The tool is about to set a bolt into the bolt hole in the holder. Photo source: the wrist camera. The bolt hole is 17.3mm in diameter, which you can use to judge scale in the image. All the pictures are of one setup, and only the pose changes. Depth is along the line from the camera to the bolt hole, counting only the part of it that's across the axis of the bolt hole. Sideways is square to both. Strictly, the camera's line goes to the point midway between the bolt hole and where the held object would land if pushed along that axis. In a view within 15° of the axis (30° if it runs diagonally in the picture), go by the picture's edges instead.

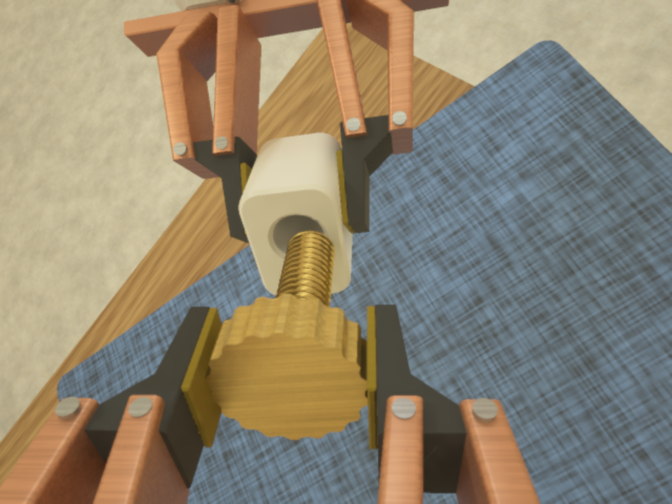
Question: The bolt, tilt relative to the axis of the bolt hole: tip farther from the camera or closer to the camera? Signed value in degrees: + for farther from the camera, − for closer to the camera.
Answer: 1
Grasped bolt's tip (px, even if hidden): [311, 249]
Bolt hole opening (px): [298, 239]
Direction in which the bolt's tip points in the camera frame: [0.06, -0.59, 0.81]

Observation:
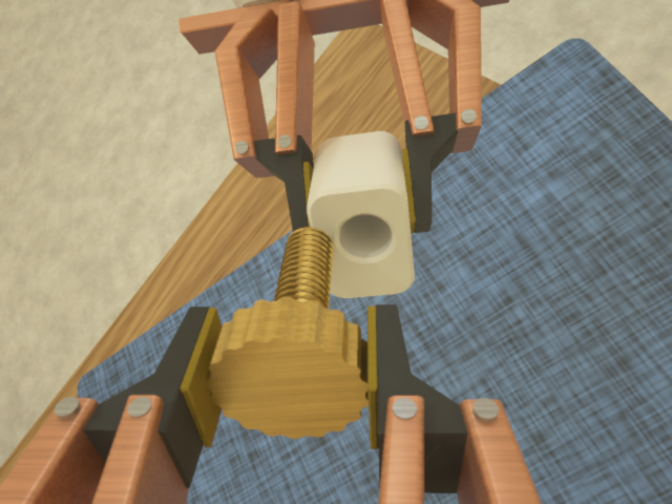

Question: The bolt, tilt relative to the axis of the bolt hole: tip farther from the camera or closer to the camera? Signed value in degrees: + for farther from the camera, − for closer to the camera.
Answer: -1
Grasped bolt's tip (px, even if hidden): [310, 245]
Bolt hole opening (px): [365, 239]
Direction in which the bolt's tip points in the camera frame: [0.05, -0.62, 0.78]

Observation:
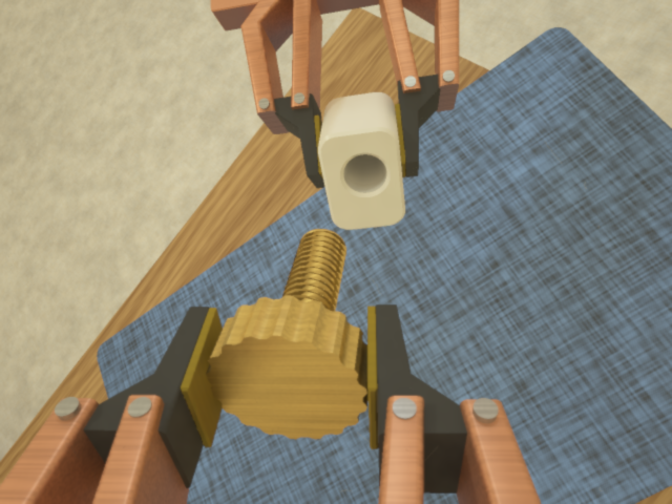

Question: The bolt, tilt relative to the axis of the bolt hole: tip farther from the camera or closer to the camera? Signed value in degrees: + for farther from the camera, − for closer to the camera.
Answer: 0
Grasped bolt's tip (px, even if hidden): [323, 247]
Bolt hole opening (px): [365, 175]
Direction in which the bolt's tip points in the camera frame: [0.13, -0.60, 0.79]

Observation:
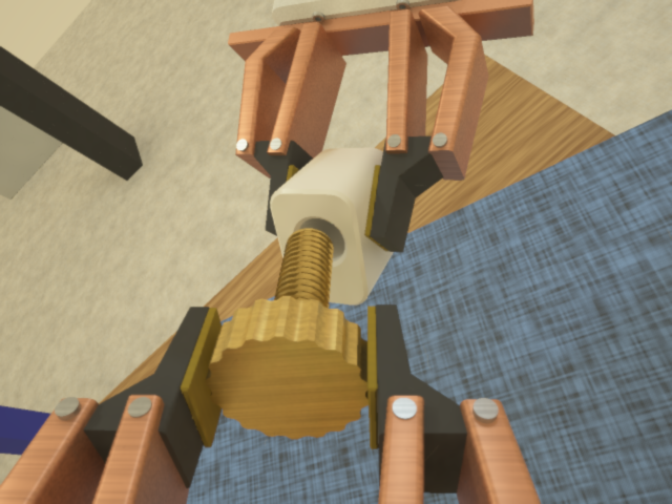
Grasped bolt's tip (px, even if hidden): [309, 246]
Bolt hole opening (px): [319, 242]
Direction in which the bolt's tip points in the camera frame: [0.05, -0.61, 0.79]

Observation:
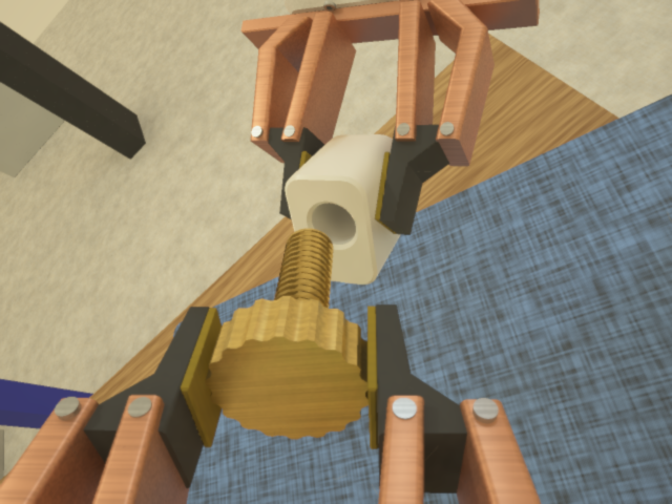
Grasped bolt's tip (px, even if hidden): [309, 246]
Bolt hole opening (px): [331, 226]
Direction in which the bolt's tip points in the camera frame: [0.05, -0.61, 0.79]
